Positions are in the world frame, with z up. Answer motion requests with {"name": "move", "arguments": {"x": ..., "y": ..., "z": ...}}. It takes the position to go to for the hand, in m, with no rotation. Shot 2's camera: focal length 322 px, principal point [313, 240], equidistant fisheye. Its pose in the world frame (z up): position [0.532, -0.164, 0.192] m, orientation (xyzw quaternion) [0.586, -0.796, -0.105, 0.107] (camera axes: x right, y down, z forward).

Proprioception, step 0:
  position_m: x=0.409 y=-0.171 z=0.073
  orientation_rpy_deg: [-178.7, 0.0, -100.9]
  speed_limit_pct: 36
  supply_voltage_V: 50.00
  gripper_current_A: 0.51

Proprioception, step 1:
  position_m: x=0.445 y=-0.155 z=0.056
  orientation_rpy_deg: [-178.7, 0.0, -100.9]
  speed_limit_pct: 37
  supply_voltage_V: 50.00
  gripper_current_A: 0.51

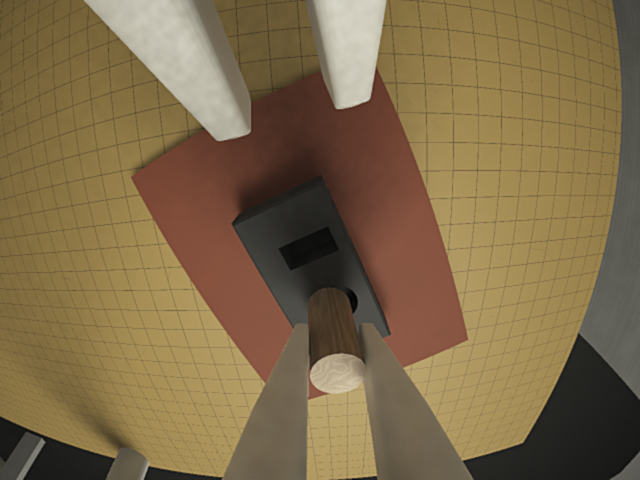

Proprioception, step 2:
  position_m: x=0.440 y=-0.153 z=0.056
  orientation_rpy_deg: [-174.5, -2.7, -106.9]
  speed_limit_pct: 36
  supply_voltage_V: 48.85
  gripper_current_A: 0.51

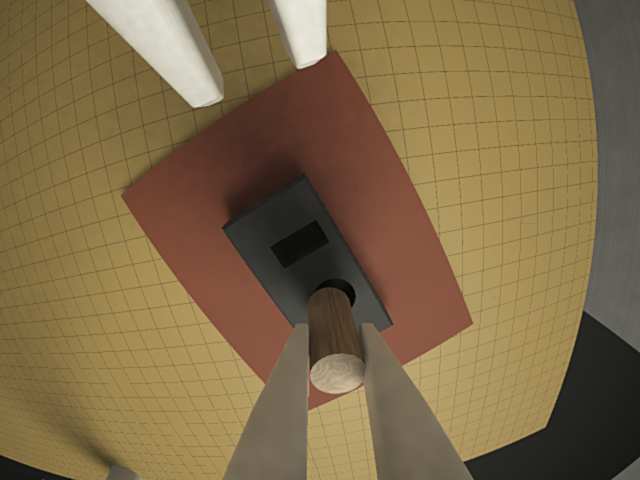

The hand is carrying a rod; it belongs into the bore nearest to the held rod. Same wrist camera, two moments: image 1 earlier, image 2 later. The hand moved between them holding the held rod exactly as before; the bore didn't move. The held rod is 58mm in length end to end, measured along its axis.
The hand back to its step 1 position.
{"name": "move", "arguments": {"x": 0.445, "y": -0.155, "z": 0.056}}

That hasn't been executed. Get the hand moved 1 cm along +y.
{"name": "move", "arguments": {"x": 0.440, "y": -0.143, "z": 0.056}}
